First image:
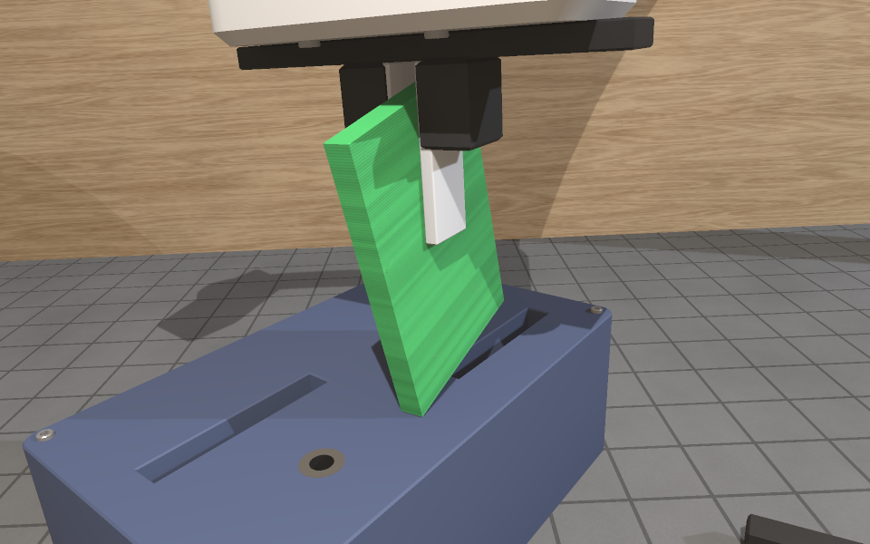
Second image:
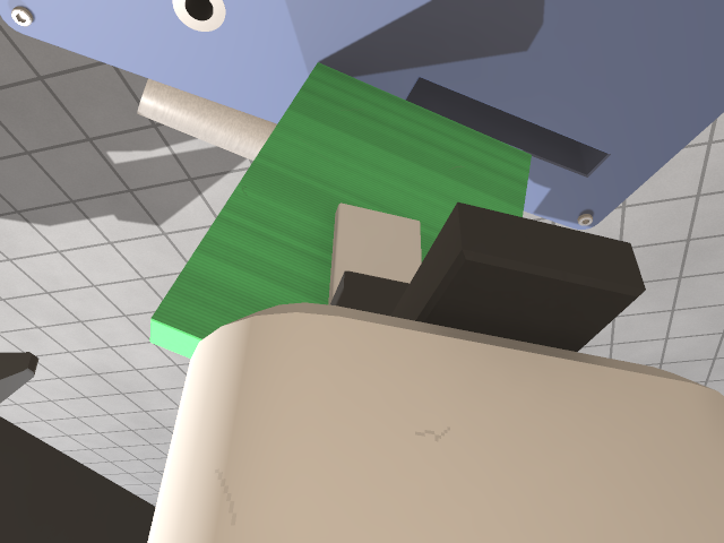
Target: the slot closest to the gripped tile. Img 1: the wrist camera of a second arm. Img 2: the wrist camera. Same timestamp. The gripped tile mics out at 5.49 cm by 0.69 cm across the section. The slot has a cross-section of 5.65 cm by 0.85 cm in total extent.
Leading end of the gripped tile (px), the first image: (457, 351)
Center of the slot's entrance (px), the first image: (497, 339)
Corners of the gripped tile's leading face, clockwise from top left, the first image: (485, 297), (504, 300), (422, 417), (401, 411)
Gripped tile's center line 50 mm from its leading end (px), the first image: (426, 205)
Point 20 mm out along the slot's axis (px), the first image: (496, 284)
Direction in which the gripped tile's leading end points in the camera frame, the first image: [0.19, 0.83, 0.52]
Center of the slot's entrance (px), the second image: (509, 130)
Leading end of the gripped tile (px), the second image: (420, 119)
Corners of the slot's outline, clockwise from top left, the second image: (419, 78), (608, 154), (587, 176), (403, 104)
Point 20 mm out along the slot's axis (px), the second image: (519, 185)
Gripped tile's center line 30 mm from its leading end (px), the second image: (390, 198)
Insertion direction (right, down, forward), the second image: [0.04, -0.79, 0.61]
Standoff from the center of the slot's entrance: 7.0 mm
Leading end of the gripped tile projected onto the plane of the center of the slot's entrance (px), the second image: (419, 101)
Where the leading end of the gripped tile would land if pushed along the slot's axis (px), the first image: (458, 371)

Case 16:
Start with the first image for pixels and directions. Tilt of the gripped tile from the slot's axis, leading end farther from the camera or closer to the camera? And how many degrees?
Farther, 12 degrees

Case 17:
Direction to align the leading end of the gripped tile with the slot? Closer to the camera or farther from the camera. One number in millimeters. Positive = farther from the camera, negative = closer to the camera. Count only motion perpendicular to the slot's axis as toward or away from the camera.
21.6

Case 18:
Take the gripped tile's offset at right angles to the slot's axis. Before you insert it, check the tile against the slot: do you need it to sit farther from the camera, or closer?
Farther

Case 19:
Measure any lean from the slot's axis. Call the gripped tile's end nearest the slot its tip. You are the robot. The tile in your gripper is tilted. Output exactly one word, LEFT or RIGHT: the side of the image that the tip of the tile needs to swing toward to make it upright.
LEFT

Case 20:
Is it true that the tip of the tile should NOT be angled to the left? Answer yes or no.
no

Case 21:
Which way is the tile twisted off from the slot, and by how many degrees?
Counterclockwise, 7°

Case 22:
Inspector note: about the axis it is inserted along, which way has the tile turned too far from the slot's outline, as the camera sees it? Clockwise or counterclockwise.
counterclockwise

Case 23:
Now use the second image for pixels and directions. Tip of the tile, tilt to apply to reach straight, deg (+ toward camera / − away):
8°

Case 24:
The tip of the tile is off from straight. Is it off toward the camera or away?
away

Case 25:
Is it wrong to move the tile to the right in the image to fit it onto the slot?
No

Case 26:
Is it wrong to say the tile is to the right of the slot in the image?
Yes
